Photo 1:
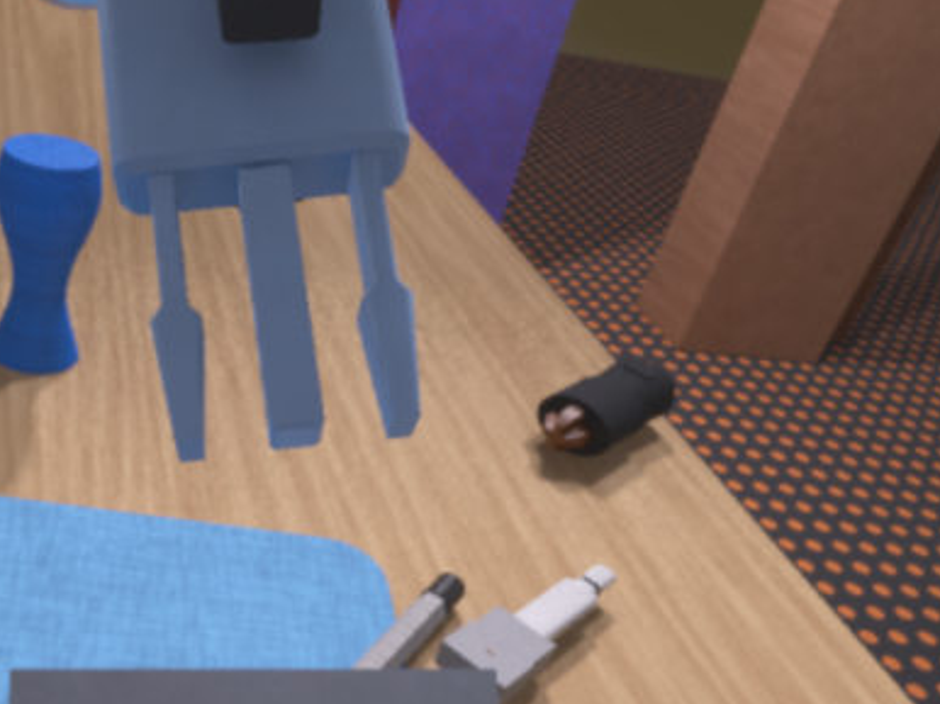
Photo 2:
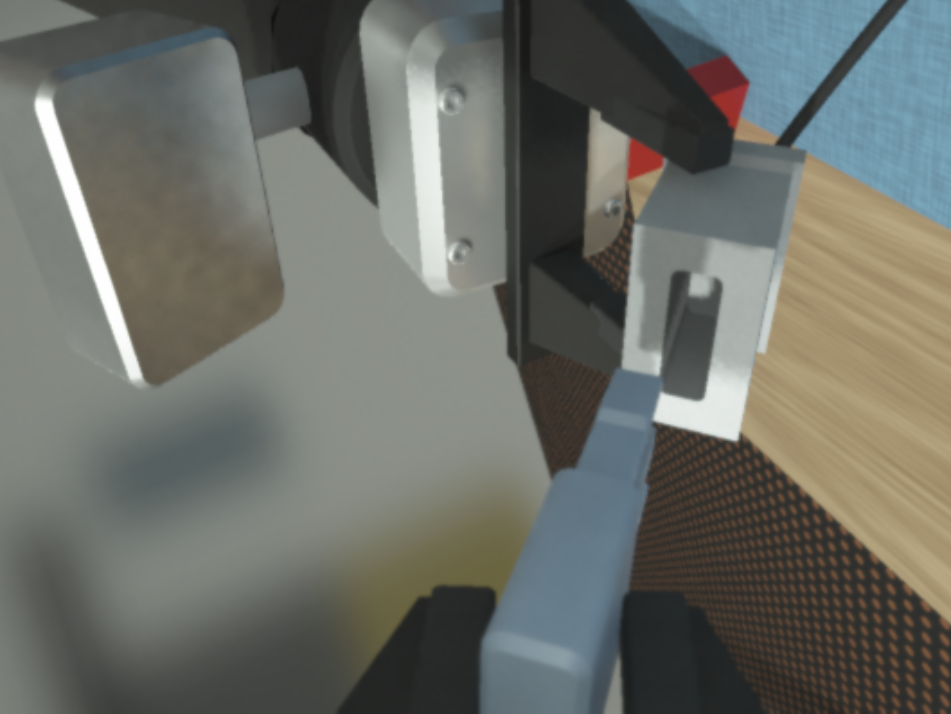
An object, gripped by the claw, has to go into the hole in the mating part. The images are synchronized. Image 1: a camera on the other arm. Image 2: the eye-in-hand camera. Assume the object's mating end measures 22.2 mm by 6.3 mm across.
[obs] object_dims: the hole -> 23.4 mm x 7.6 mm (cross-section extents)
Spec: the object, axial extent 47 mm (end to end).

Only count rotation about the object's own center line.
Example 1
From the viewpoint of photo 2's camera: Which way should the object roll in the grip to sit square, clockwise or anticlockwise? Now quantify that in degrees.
anticlockwise, 2°
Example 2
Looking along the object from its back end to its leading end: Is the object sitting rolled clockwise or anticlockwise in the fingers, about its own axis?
clockwise
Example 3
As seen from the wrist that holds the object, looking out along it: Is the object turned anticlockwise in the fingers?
no
